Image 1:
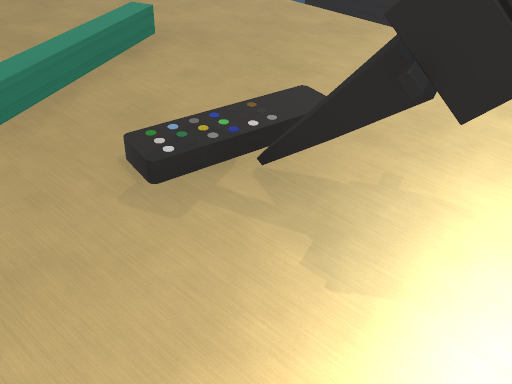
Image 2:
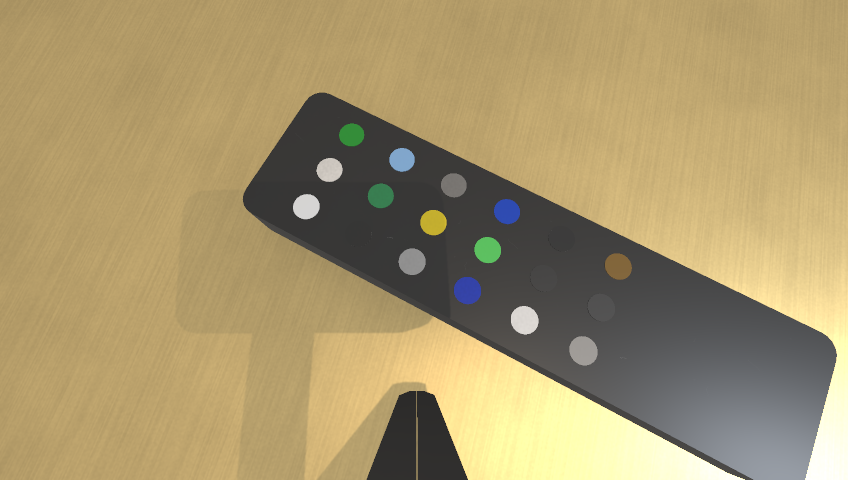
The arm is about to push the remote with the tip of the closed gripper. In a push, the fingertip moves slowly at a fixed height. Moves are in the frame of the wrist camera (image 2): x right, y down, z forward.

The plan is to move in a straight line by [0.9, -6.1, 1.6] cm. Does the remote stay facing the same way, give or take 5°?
No

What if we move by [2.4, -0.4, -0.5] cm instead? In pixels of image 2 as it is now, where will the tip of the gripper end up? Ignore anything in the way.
[514, 387]

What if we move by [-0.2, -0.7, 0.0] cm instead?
[410, 371]

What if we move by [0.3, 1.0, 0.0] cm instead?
[426, 437]
